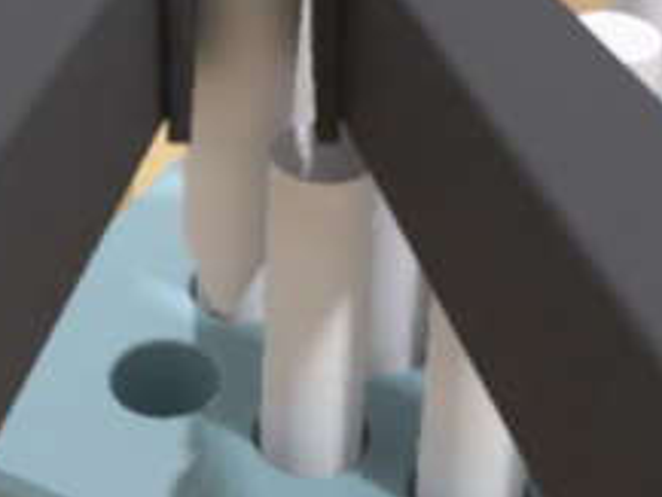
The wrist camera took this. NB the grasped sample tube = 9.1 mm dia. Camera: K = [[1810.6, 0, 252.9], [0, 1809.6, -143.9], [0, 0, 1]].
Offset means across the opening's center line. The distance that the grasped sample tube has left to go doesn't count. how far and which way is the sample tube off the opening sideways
5.4 mm right
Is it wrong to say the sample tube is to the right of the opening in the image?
No
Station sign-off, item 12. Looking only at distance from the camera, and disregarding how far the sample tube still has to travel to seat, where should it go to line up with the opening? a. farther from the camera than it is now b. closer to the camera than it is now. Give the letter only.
a
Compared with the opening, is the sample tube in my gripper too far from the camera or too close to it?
It's too close to the camera.
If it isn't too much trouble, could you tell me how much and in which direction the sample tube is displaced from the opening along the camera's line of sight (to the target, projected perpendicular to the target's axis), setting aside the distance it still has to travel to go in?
2.2 mm toward the camera
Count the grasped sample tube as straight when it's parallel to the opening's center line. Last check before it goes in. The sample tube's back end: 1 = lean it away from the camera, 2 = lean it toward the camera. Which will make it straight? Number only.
2
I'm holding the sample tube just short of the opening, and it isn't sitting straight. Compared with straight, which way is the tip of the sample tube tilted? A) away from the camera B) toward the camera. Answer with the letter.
B
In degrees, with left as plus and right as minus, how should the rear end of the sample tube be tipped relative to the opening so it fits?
+3°
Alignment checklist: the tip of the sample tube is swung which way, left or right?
left
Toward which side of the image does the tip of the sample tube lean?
Left
